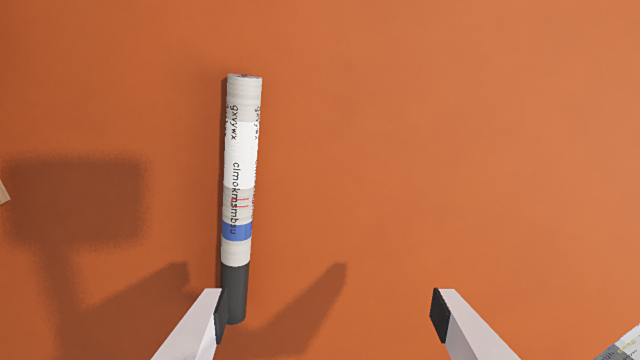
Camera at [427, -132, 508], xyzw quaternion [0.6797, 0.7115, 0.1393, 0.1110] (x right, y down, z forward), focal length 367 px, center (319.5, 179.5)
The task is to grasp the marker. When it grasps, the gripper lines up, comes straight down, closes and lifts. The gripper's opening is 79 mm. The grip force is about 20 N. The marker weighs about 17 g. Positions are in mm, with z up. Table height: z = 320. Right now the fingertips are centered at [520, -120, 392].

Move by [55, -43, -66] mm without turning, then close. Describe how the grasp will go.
It's held firmly, and lifts cleanly.

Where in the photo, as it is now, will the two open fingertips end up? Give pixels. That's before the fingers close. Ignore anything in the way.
[180, 303] and [312, 303]
